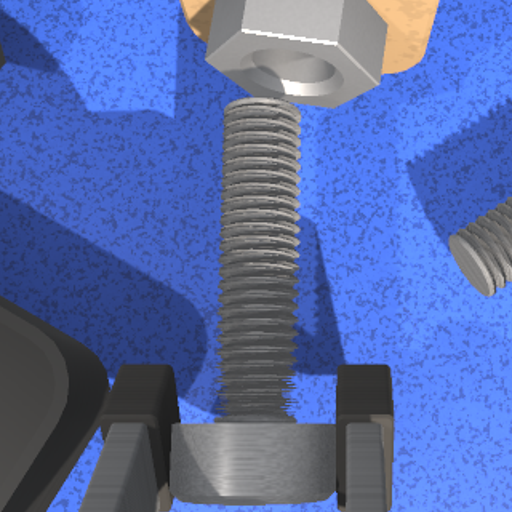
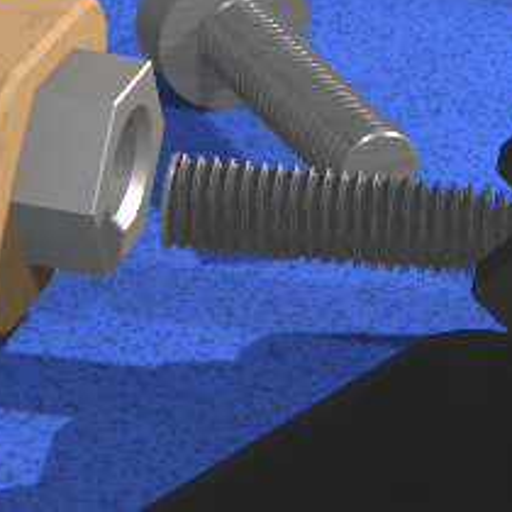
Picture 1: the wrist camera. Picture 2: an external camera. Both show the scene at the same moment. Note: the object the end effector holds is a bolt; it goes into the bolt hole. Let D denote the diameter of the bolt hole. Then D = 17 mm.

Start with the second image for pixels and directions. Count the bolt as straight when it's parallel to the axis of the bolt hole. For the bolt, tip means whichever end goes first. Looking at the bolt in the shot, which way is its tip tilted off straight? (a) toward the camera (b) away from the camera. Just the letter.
a
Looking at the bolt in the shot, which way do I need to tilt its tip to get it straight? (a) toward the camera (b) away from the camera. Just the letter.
b
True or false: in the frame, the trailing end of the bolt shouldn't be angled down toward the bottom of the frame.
False
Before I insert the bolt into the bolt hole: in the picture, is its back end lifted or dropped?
Lifted
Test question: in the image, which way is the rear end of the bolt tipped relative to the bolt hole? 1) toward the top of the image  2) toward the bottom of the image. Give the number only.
1
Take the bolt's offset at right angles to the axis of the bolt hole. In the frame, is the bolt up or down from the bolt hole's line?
It's down from the line in the frame.
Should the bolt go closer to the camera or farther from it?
Farther
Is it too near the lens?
Yes
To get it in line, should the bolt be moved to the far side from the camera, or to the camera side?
To the far side from the camera, 3.5 mm.
